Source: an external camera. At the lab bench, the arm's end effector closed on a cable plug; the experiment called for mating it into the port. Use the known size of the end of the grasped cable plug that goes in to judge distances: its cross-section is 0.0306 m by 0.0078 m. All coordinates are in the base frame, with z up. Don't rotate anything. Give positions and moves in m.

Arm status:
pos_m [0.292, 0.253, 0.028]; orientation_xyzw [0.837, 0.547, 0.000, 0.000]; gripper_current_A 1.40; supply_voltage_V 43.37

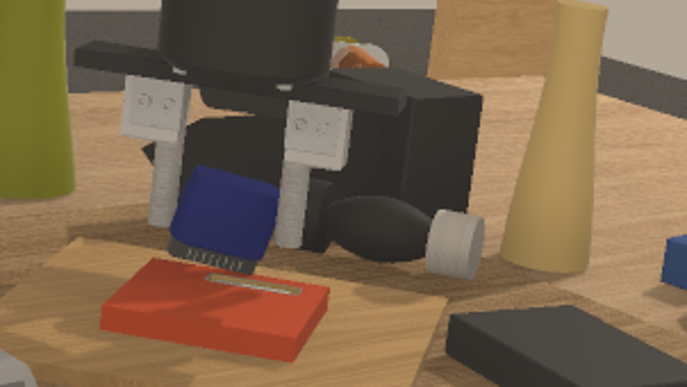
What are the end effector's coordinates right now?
[0.292, 0.253, 0.028]

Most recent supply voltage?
43.37 V

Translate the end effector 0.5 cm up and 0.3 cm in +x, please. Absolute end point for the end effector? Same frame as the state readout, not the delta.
[0.295, 0.253, 0.033]
